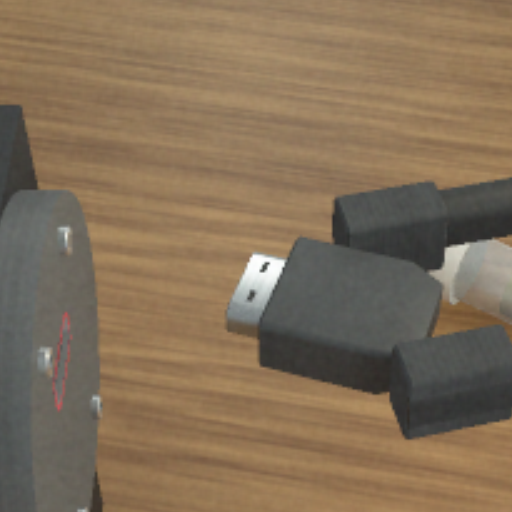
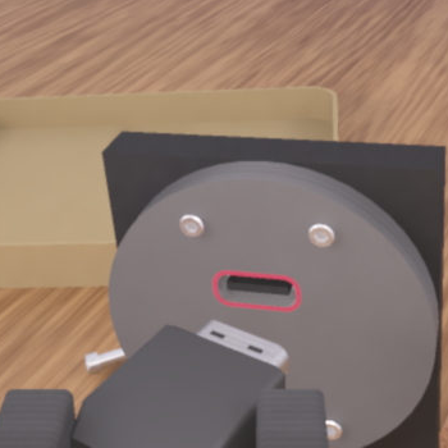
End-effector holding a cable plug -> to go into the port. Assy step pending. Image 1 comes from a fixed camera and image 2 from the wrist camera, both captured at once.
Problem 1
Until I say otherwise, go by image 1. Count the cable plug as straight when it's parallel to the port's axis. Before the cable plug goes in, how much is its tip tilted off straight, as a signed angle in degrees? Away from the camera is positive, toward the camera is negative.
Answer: +11°
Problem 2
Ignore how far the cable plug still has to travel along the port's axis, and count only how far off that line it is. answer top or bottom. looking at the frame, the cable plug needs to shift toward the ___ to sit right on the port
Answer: bottom
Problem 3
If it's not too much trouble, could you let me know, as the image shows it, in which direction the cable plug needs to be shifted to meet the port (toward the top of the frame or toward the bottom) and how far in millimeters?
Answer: Toward the bottom of the frame, 12.5 mm
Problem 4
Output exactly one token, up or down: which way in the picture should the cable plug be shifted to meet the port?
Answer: down
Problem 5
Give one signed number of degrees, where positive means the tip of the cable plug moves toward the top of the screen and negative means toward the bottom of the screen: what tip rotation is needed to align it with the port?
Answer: -13
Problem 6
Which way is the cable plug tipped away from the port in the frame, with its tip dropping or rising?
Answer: rising
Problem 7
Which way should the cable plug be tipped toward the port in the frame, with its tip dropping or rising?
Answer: dropping
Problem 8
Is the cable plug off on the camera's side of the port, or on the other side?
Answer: the camera's side
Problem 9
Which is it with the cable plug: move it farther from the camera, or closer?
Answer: Move it farther from the camera, 3.5 mm.
